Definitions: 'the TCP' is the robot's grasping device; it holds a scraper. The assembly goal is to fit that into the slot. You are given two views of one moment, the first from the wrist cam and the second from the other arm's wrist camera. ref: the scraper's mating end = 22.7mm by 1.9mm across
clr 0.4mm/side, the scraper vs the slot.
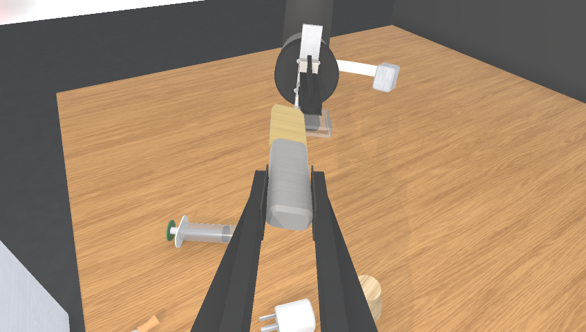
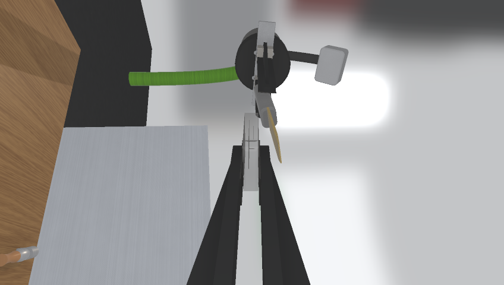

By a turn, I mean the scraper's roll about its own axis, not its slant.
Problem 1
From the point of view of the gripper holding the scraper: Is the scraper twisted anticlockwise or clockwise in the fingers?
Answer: Clockwise

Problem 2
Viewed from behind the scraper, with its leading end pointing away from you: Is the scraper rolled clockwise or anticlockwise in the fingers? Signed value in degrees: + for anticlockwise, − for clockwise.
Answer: -14

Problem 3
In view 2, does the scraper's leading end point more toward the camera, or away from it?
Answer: Toward

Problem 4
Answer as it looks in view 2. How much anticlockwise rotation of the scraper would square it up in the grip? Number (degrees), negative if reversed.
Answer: -14
